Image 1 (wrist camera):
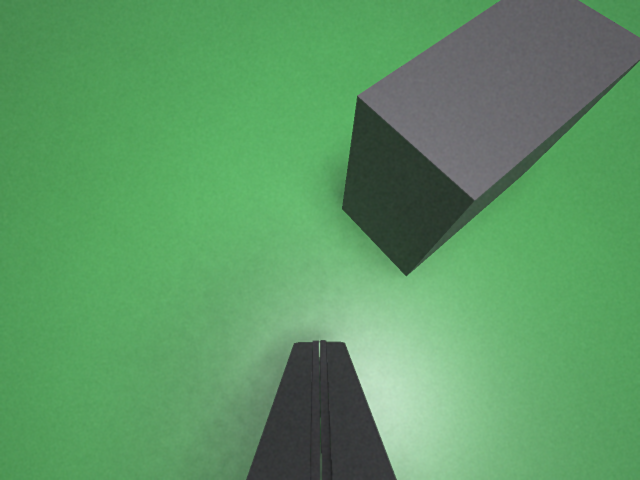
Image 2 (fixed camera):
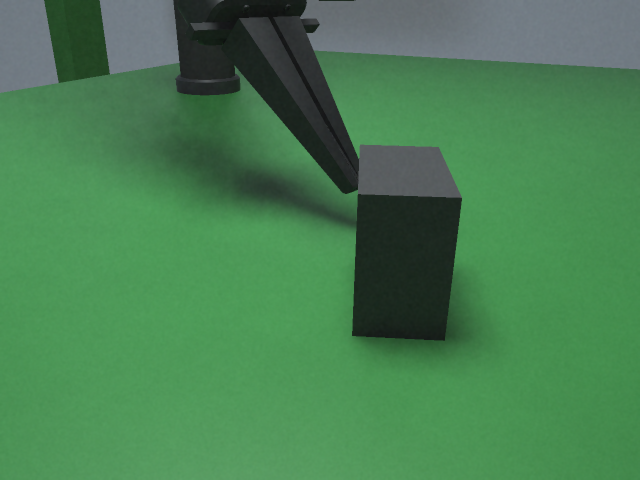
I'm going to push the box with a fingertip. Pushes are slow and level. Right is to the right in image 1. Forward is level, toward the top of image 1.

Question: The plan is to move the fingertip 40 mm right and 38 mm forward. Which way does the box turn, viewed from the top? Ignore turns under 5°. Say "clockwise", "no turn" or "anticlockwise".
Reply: anticlockwise

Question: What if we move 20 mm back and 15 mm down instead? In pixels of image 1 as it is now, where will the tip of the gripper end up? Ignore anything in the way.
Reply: (319, 420)

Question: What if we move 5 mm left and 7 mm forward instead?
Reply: (304, 328)

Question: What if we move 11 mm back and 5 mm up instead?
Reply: (319, 394)

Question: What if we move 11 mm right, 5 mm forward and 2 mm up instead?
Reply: (357, 334)

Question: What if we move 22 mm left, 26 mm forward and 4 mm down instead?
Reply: (253, 269)
